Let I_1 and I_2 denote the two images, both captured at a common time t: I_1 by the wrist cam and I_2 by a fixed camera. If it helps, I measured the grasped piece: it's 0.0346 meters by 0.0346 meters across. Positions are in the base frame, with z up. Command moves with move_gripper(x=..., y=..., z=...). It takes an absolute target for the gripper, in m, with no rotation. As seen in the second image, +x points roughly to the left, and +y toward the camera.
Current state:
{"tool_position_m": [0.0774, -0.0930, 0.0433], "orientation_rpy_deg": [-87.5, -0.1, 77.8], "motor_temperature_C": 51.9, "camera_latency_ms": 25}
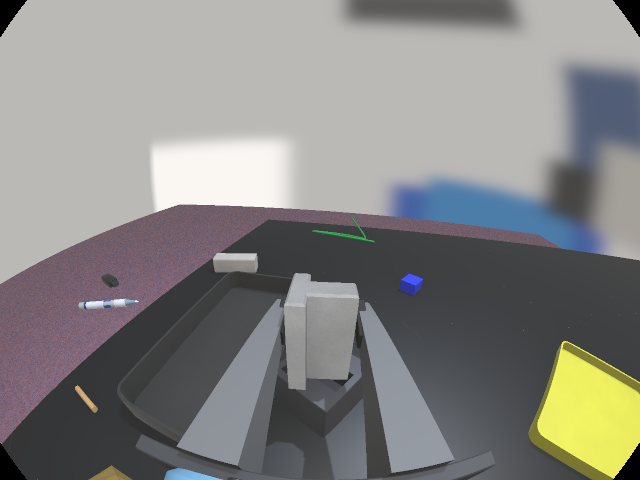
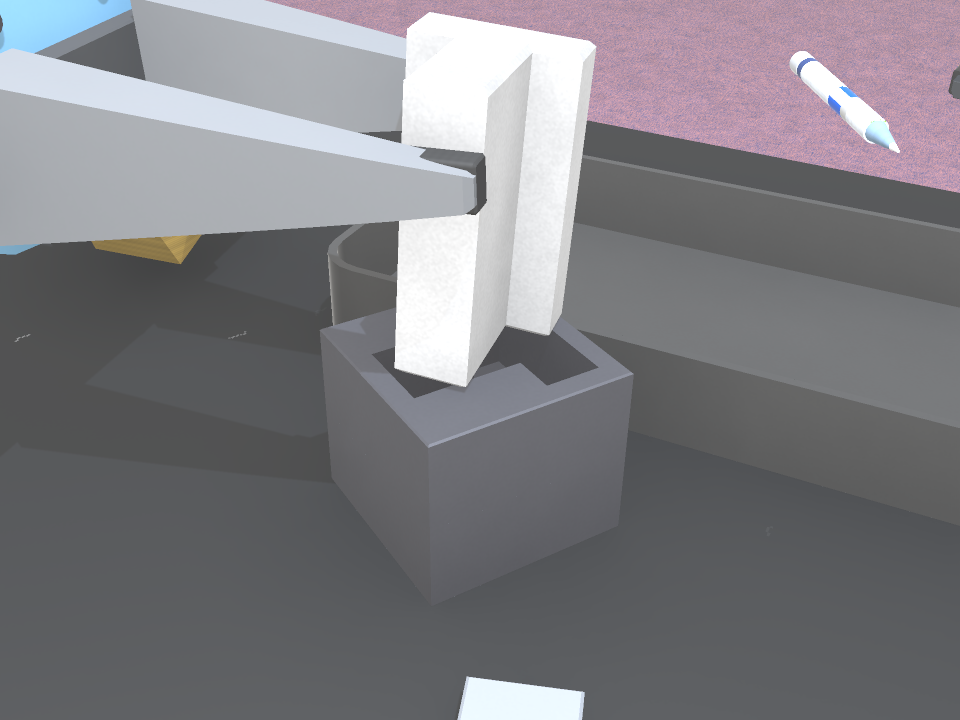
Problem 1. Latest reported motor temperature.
51.9 C
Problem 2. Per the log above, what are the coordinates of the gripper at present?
[0.0774, -0.0930, 0.0433]
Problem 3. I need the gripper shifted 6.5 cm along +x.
move_gripper(x=0.1424, y=-0.0930, z=0.0433)
